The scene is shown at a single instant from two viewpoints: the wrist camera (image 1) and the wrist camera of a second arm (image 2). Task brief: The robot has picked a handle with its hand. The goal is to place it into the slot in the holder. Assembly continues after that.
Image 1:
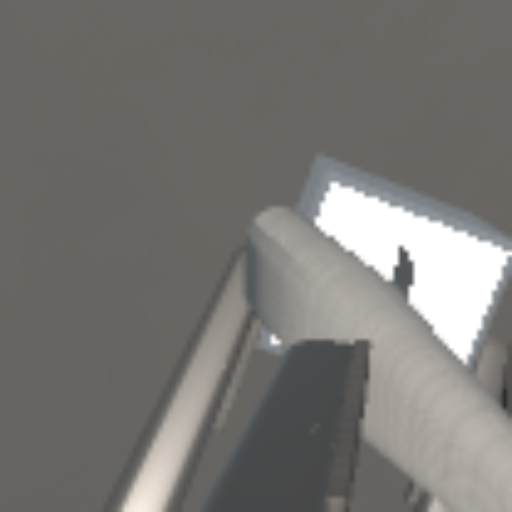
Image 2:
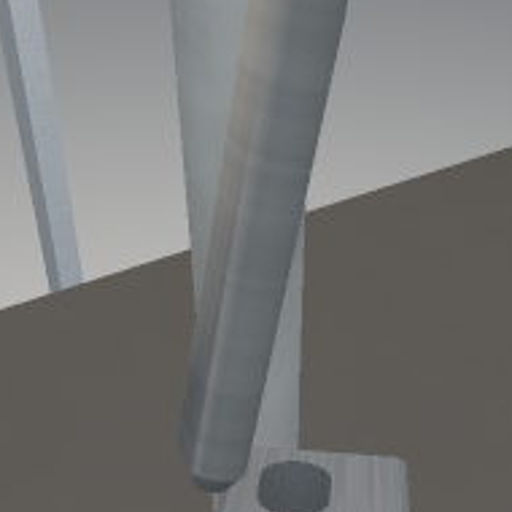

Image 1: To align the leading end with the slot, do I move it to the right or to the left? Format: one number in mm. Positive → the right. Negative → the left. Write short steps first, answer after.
Leading end at [274, 259], slot at [366, 293]
Gap along the axis ≈ 0.7 mm
Pushed straight in, it lands at [274, 258]
Its miss has a component of 91.2 px to the left
Scale that way ≈ 7.17 px/mm
Offset = 91.2 / 7.17 = 12.7 mm
Answer: +12.7
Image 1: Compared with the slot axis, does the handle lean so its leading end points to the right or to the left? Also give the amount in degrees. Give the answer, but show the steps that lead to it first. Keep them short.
Leading end at [274, 259]
50 mm back along its center line: [340, 325]
If it were straight, that would be at [270, 302]
The difference has a component of 70.1 px to the right
At about 9.13 px/mm, that's 70.1 / 9.13 = 7.7 mm
Its tail end leans asin(7.7 / 50) = 9° that way, so its leading end points to the left
Answer: 9° left
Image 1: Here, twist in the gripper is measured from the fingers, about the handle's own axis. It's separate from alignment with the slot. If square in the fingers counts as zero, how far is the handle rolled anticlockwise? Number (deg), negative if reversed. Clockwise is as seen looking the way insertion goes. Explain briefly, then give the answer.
Across its leading end, its midline runs from [272, 292] to [276, 226]
Square in the fingers, that would run from [273, 292] to [276, 226]
So it's rolled about 1° clockwise
Answer: -1
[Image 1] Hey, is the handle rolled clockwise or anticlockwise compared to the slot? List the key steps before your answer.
Across its leading end, its midline runs from [272, 292] to [276, 226]
Matched to the slot, that would run from [262, 290] to [286, 228]
So it's rolled about 18° anticlockwise
Answer: anticlockwise
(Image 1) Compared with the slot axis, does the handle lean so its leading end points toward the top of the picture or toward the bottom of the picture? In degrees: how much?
3° up
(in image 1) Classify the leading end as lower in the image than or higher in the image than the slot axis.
higher
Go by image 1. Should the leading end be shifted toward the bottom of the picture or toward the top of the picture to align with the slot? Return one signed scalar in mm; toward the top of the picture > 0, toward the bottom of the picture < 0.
-4.9
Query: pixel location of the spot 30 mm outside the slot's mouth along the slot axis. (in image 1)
[377, 321]
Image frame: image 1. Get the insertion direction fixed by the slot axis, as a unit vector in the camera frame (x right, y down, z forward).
[-0.04, -0.18, 0.98]
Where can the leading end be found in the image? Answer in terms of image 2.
[207, 477]
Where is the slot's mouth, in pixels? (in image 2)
[294, 487]
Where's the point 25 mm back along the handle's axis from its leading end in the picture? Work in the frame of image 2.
[236, 321]
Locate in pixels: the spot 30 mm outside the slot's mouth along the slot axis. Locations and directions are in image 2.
[307, 293]
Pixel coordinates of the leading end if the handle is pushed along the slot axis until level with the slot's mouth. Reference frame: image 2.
[207, 481]
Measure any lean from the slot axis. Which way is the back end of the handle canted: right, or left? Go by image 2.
It's canted right.
